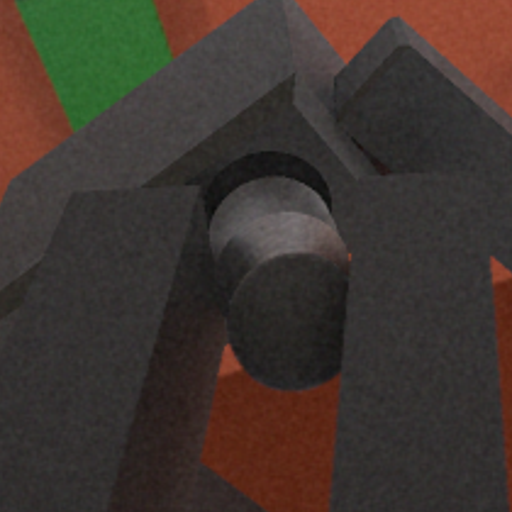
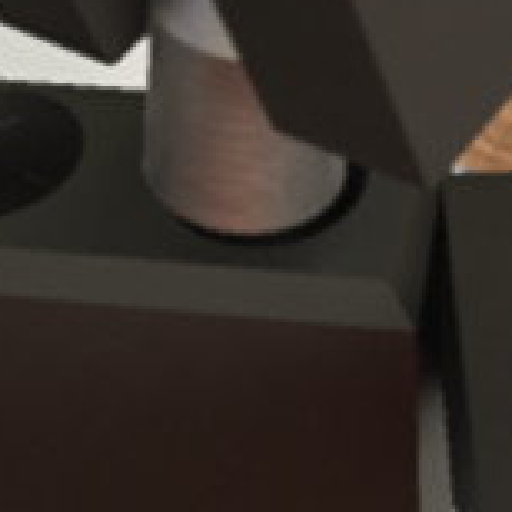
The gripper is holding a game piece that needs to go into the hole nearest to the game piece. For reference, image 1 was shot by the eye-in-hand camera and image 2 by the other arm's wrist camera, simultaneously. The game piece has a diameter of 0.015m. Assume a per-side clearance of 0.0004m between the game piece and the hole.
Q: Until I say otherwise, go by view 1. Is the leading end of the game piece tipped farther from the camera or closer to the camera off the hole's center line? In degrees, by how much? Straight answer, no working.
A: 7° farther
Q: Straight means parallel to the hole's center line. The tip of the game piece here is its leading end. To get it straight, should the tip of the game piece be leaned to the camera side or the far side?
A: Lean it 7° to the camera side.
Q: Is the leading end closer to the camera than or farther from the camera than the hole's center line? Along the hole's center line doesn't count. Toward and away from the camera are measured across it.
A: Farther
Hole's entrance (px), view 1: (267, 211)
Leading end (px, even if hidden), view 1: (271, 235)
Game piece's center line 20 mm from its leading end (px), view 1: (288, 293)
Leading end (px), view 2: (244, 170)
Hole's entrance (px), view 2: (266, 174)
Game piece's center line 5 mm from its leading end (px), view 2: (248, 117)
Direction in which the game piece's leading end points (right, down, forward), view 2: [-0.11, 0.86, 0.50]
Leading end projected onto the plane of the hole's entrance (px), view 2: (246, 191)
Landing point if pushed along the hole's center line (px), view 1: (270, 227)
